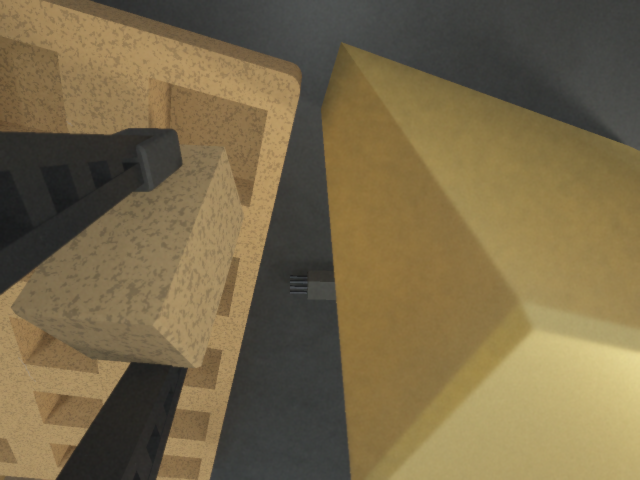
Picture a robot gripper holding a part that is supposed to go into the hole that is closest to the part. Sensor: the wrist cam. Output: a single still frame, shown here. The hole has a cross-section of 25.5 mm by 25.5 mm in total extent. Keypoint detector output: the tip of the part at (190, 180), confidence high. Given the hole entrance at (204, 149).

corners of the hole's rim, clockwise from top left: (148, 77), (267, 110), (249, 206), (148, 183)
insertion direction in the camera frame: [-0.02, -0.57, 0.82]
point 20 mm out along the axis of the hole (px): (177, 186)
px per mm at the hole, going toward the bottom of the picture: 4.2
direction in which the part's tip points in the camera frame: [0.09, -0.80, 0.59]
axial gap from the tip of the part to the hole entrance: 5.6 mm
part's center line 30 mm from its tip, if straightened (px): (136, 259)
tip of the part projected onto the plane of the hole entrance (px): (196, 170)
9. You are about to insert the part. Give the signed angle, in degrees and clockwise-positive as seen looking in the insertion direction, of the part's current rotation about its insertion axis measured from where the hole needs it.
-16°
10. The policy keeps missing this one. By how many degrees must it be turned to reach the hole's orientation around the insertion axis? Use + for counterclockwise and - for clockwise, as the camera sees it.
-16°
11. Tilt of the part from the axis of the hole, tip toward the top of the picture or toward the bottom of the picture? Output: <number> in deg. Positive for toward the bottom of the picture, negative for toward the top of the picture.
-19
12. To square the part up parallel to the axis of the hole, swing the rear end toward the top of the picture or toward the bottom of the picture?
up
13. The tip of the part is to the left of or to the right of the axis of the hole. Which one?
left
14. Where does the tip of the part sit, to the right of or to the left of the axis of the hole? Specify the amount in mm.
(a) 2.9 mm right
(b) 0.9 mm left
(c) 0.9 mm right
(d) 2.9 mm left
d
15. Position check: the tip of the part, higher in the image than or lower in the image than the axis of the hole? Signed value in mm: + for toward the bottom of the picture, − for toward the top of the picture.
5.4
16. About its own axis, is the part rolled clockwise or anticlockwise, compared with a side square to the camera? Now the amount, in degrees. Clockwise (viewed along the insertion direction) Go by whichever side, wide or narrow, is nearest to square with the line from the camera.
anticlockwise, 33 degrees
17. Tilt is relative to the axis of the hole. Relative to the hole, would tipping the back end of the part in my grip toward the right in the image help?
Yes
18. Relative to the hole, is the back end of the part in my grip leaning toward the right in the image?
No
